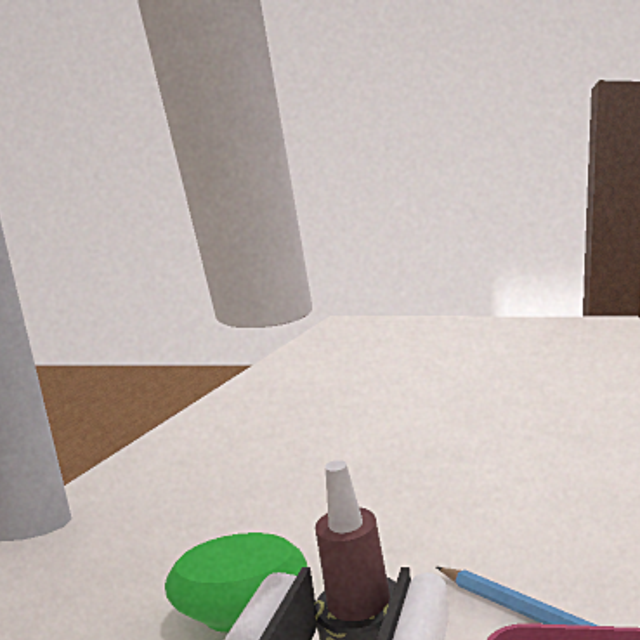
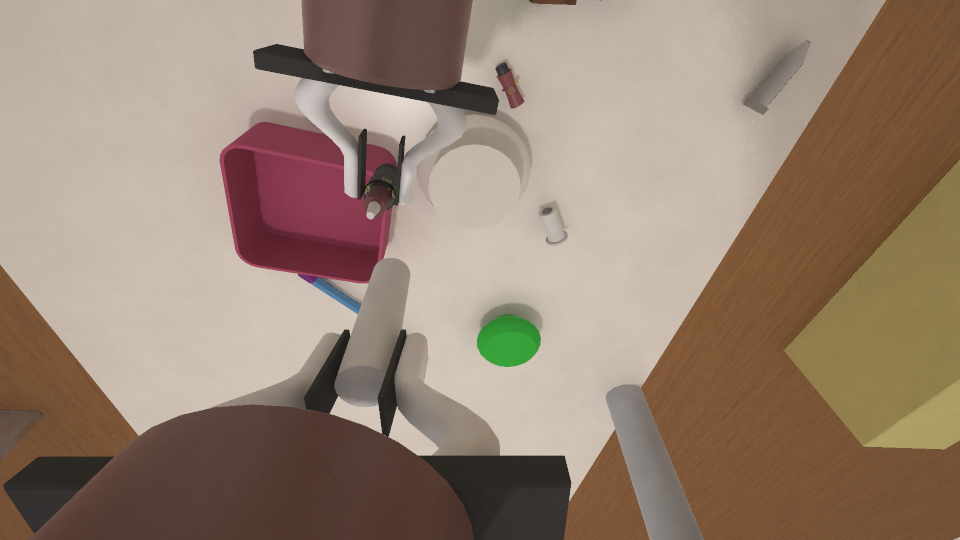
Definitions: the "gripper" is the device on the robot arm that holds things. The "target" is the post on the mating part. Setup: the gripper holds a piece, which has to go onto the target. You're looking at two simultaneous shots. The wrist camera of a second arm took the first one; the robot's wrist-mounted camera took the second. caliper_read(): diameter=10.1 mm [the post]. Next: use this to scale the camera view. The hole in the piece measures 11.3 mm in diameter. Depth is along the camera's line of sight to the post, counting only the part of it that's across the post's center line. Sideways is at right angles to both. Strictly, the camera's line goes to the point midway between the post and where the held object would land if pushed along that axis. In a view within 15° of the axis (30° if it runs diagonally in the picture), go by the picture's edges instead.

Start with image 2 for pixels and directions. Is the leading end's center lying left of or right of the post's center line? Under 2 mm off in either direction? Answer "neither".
Right
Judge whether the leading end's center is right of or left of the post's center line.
Right
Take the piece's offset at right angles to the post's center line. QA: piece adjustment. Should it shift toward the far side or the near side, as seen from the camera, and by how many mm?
Near side, 11.8 mm
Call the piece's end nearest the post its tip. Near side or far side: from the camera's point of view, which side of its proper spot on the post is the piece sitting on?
Far side
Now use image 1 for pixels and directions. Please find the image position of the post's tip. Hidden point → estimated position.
[335, 465]
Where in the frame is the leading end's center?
[265, 313]
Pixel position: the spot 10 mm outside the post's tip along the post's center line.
[324, 402]
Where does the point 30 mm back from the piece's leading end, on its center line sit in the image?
[217, 83]
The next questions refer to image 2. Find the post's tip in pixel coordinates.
[370, 215]
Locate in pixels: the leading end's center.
[391, 273]
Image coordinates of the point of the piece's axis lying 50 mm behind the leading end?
[369, 365]
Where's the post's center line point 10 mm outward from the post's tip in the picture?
[365, 225]
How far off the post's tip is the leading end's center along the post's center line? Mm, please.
17.7 mm
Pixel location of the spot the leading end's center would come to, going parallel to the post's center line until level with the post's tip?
[397, 253]
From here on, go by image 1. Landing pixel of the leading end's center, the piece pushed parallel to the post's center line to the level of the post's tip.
[287, 419]
